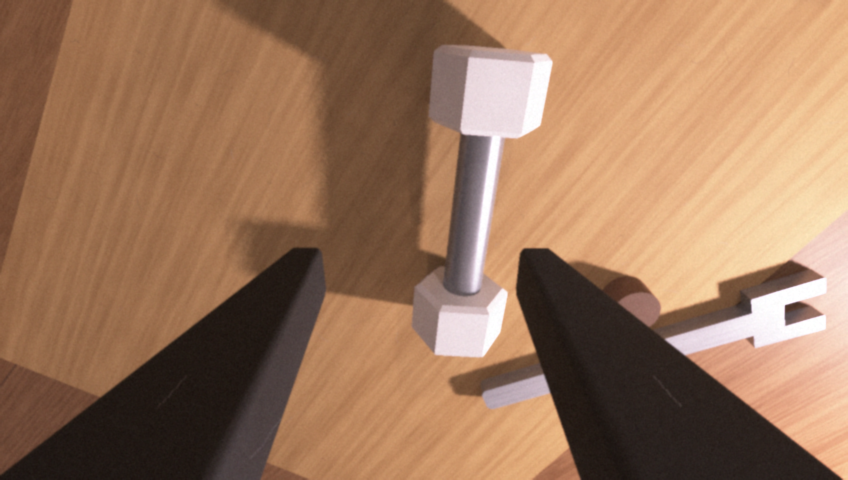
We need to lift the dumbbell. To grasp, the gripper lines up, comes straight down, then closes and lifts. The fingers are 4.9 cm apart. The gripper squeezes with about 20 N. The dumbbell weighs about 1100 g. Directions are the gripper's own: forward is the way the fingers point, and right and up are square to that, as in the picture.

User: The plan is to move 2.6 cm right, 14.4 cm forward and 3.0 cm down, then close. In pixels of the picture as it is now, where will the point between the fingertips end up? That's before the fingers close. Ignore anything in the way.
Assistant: (466, 189)

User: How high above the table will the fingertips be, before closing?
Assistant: 2.0 cm

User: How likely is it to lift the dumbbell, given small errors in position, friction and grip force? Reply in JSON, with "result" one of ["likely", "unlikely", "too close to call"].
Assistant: {"result": "too close to call"}

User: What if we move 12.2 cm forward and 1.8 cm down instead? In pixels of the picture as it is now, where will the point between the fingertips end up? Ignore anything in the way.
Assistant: (421, 181)

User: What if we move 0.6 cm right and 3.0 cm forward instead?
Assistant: (439, 222)

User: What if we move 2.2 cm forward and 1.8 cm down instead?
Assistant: (422, 285)
